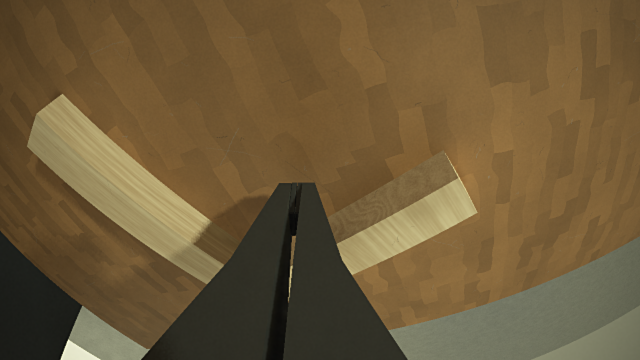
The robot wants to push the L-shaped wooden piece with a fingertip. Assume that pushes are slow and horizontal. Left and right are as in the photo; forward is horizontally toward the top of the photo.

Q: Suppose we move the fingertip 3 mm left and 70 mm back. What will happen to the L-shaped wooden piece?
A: It slides, and turns clockwise by about 25° (seen from above).
